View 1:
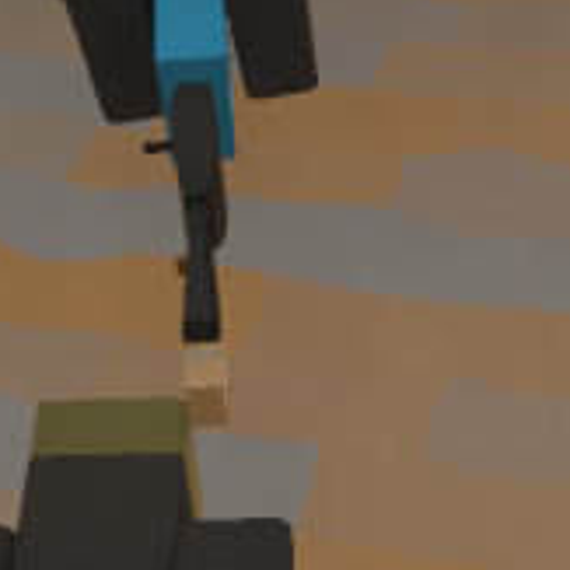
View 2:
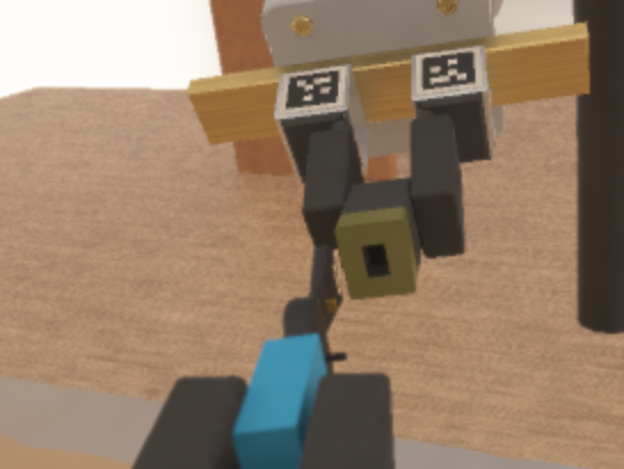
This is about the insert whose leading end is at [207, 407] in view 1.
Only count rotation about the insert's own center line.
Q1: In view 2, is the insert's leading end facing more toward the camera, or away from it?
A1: Away
